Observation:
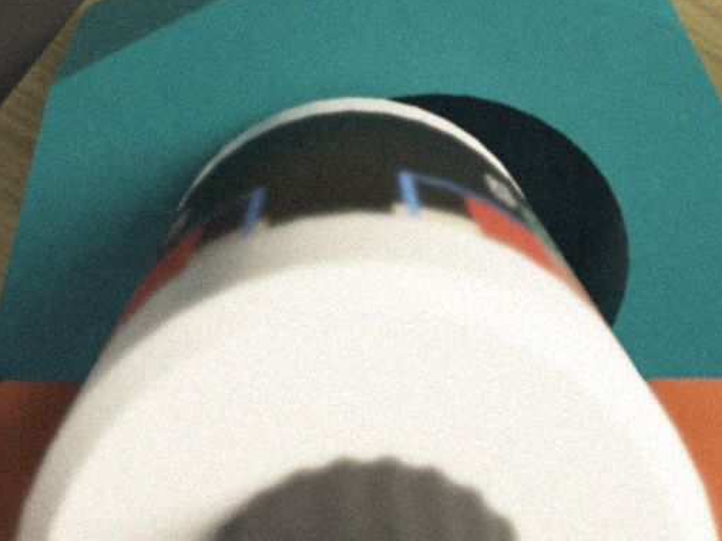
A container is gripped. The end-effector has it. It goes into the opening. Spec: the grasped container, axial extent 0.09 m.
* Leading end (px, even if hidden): (354, 284)
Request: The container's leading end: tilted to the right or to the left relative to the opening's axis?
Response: Left
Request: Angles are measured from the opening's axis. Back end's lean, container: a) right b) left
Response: a
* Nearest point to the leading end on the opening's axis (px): (435, 301)
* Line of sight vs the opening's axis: 33°
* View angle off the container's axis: 15°
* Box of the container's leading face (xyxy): [182, 114, 525, 452]
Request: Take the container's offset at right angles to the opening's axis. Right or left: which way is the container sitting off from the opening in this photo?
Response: left
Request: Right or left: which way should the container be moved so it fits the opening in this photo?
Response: right
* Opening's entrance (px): (432, 270)
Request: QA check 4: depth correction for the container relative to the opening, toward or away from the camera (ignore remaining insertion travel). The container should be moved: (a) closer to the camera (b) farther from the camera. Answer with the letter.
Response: b
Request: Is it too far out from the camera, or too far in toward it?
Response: Too far in toward the camera, 2.6 mm.
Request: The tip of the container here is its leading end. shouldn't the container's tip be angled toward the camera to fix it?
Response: yes
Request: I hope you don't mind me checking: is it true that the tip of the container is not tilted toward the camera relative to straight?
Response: Yes
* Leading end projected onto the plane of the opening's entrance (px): (354, 253)
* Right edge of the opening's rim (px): (629, 263)
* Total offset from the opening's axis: 9.3 mm
